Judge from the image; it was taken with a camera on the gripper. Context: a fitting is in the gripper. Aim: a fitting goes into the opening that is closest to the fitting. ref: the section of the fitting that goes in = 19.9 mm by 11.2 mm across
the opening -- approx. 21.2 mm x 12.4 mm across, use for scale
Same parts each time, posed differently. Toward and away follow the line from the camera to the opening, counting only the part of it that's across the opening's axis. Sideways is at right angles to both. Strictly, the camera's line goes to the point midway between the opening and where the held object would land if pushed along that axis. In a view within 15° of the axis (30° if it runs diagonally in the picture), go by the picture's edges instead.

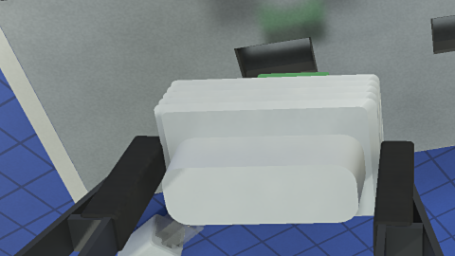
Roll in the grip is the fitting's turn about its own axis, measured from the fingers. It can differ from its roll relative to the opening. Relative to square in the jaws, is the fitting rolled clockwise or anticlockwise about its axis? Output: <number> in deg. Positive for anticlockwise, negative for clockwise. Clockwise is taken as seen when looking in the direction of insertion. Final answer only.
3
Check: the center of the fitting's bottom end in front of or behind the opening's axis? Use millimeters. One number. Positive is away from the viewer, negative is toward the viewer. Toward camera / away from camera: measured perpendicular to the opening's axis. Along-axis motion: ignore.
0.4

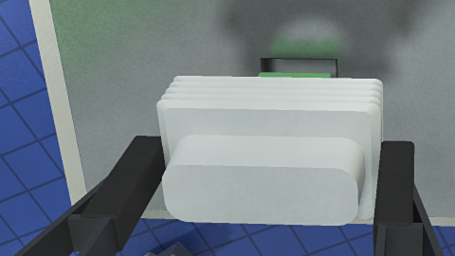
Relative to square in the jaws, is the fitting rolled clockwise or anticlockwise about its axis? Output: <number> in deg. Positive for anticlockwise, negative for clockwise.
0
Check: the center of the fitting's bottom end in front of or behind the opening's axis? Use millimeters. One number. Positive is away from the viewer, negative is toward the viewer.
0.0

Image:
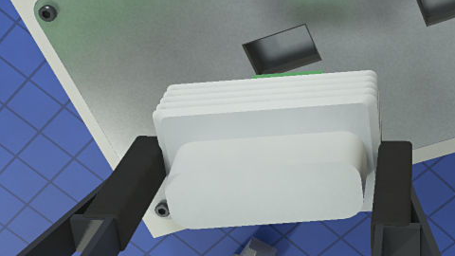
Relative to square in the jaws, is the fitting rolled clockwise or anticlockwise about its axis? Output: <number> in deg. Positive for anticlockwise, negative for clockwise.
4
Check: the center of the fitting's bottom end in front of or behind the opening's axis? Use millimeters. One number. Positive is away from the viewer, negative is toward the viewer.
-4.6

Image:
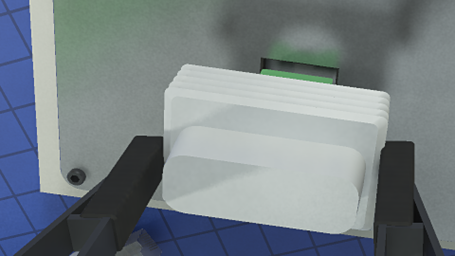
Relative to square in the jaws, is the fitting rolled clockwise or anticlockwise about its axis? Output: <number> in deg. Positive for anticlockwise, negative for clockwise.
-8
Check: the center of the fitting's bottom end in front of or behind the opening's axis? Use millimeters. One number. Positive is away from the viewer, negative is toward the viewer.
0.3

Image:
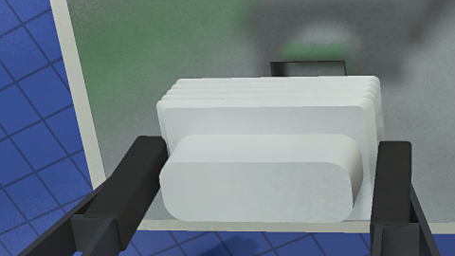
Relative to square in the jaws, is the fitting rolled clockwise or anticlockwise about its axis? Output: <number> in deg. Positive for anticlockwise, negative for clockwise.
4
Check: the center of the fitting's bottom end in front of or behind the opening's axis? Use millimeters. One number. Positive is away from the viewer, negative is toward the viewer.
0.3

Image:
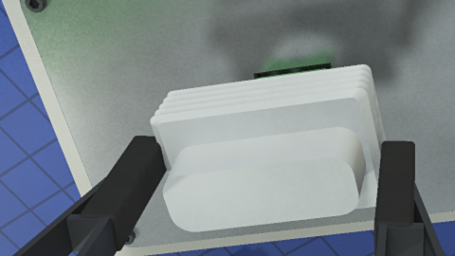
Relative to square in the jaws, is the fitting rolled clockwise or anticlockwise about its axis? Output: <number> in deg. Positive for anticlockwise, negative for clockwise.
10
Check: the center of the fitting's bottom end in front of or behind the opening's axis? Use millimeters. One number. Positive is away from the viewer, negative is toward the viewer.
-0.2

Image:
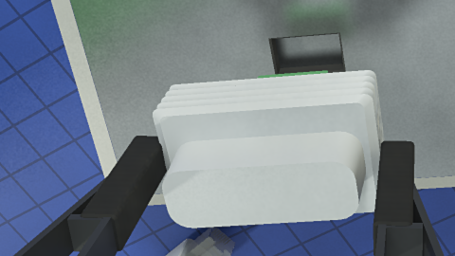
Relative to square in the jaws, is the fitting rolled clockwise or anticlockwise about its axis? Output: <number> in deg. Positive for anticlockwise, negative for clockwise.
6
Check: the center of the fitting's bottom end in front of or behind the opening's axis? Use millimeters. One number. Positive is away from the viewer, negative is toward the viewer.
0.4

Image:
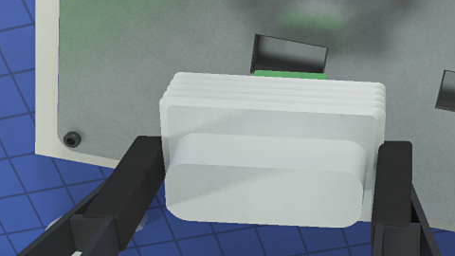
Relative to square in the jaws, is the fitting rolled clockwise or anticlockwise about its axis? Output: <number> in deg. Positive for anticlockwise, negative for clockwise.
-4
